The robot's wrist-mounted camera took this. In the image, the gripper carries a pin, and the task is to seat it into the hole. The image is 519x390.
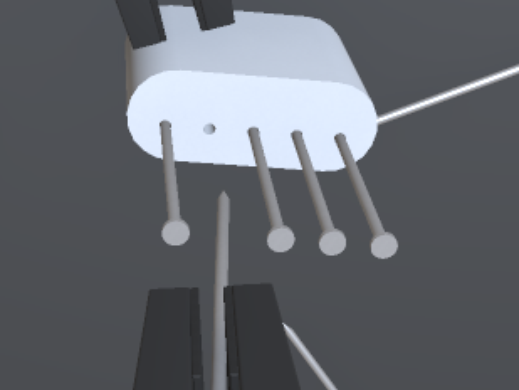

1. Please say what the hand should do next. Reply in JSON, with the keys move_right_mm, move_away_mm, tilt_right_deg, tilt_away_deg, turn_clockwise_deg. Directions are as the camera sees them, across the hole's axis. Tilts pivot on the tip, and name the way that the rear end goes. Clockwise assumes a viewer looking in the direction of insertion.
{"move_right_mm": -0.5, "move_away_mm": -0.4, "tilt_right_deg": 6, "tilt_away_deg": -2, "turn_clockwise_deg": 0}

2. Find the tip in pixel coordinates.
(223, 191)

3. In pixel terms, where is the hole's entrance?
(209, 129)

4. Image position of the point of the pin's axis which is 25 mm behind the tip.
(221, 268)

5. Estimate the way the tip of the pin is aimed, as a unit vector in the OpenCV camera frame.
[0.03, -0.48, 0.88]

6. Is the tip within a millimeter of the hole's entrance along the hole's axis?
no

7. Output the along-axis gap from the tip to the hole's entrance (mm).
26.7

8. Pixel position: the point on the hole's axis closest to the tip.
(220, 189)

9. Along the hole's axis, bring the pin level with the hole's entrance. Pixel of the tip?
(212, 130)
